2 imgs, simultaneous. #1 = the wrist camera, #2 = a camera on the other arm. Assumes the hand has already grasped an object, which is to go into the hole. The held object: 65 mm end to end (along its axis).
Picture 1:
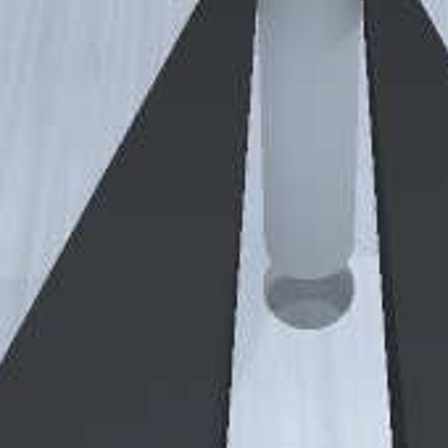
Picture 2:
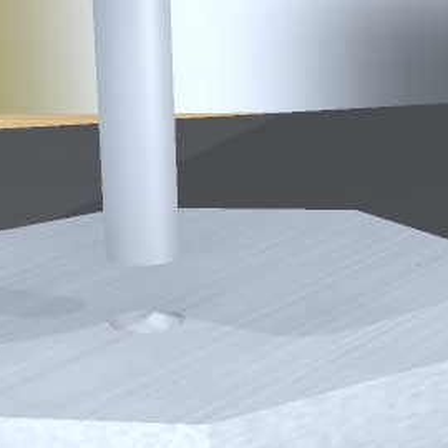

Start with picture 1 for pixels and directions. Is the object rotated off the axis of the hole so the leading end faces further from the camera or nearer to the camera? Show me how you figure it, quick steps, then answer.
If it were straight, the object would be seen about 33° from end-on
It's seen about 36° from end-on
Its top leans 36 - 33 = 3° further from the camera, so its leading end points nearer to the camera
=> Nearer

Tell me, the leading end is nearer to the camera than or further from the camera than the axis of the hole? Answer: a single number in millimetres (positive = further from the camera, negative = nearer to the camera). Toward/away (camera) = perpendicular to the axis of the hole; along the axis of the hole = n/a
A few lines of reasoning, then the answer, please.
Picture 1: leading end at (309, 239), hole at (308, 286)
Picture 2: leading end at (142, 257), hole at (147, 321)
Let g be the gap along the axis, d the offset away from picture 1's camera, and s the offset to the right in picture 1
s ≈ 0.1 mm
In picture 1 it looks 5.6 mm out along the axis: 0.53 g + 0.85 d = 5.6
In picture 2 it looks 10.1 mm out along the axis: 0.95 g + 0.22 d - 0.21 s = 10.1
Solving: g = 10.7 mm, d = -0.1 mm
=> -0.1
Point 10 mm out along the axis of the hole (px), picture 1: (308, 242)
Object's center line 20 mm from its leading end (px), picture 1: (309, 134)
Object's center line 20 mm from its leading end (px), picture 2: (137, 128)
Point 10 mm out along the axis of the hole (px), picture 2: (142, 260)
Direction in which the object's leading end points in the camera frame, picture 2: [0.01, 0.93, 0.36]
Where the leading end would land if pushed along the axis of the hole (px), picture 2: (147, 321)
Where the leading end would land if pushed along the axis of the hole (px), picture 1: (309, 286)
